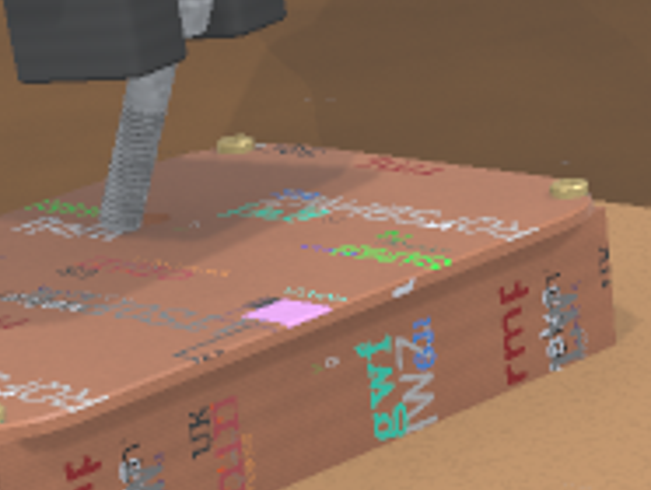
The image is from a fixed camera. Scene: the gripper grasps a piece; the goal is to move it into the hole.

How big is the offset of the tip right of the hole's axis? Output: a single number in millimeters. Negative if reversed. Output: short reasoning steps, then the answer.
Tip at (119, 222), hole at (148, 219)
Gap along the axis ≈ 1.0 mm
Pushed straight in, it lands at (120, 230)
Its miss has a component of 29.6 px left
Scale that way ≈ 8.87 px/mm
Offset = 29.6 / 8.87 = 3.3 mm
Answer: -3.3
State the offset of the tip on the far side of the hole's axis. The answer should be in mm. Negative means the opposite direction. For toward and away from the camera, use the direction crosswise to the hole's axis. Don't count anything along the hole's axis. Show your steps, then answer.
Tip at (119, 222), hole at (148, 219)
Gap along the axis ≈ 1.0 mm
Pushed straight in, it lands at (120, 230)
Its miss has a component of 8.5 px toward the camera
Scale that way ≈ 2.2 px/mm
Offset = 8.5 / 2.2 = 3.9 mm
Answer: -3.9
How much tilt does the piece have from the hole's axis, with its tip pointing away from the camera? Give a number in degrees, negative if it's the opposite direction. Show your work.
If it were straight, the piece would be seen about 76° from end-on
It's seen about 64° from end-on
Its tail end leans 76 - 64 = 12° toward the camera, so its tip points away from the camera
Answer: 12
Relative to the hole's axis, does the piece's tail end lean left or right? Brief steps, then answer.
Tip at (119, 222)
10 mm back along its center line: (136, 144)
If it were straight, that would be at (109, 136)
The difference has a component of 26.1 px right
At about 8.98 px/mm, that's 26.1 / 8.98 = 2.9 mm
Its tail end leans asin(2.9 / 10) = 17° that way, so its tip points left
Answer: Right
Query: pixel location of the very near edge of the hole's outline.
(149, 225)
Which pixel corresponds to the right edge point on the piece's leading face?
(140, 226)
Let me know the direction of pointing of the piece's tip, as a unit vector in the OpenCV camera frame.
[-0.26, 0.85, 0.47]
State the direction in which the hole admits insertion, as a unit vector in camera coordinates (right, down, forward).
[0.07, 0.94, 0.33]
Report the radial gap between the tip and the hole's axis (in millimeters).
5.1 mm
